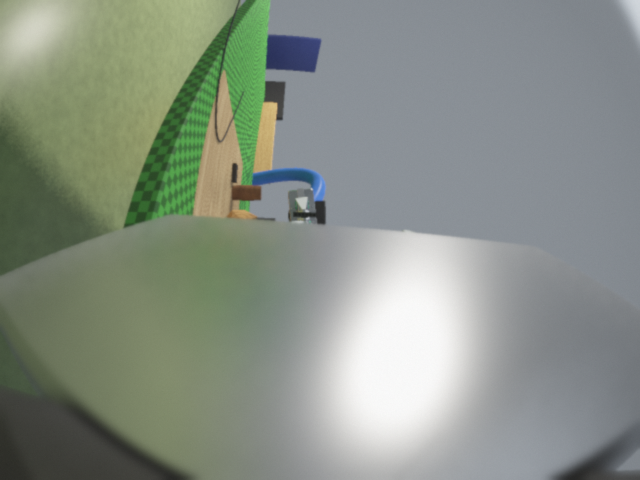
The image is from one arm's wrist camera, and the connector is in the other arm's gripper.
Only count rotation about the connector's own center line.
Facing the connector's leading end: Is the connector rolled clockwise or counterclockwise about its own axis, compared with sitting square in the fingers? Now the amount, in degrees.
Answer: Clockwise, 8 degrees
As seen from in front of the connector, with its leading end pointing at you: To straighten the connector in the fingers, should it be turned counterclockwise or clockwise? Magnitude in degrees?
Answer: Counterclockwise, 8 degrees
